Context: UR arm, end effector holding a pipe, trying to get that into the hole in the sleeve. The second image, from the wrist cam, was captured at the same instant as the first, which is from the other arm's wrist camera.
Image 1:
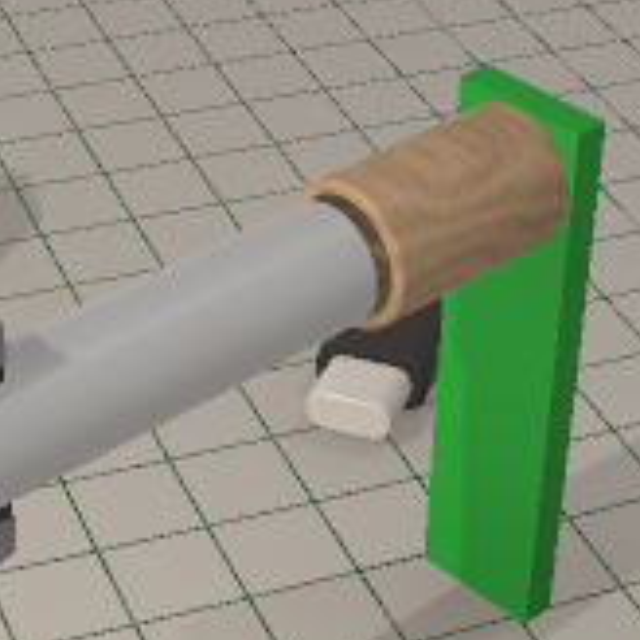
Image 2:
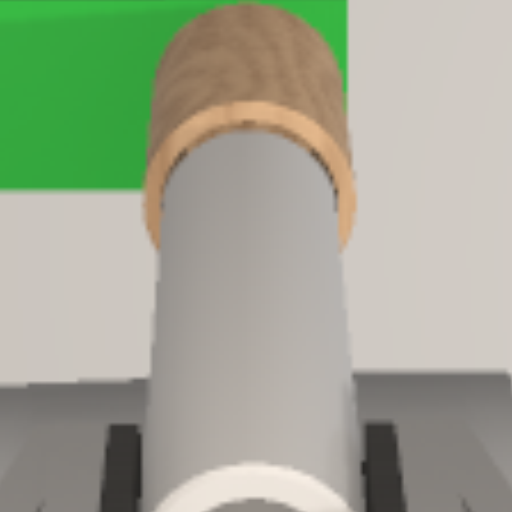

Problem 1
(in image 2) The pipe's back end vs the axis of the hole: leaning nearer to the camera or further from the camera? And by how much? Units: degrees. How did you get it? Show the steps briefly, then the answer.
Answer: If it were straight, the pipe would be seen about 22° from end-on
It's seen about 22° from end-on
Its back end leans 22 - 22 = 0°
So: 0°
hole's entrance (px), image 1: [344, 256]
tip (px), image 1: [330, 263]
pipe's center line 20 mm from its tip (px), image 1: [196, 329]
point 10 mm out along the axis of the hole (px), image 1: [279, 288]
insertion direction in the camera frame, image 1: [0.69, -0.31, 0.65]
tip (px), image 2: [249, 214]
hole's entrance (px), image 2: [249, 205]
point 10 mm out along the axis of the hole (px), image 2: [250, 251]
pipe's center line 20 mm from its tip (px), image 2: [250, 311]
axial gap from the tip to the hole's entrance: 2.1 mm
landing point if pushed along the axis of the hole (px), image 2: [249, 205]
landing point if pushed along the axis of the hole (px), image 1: [344, 256]
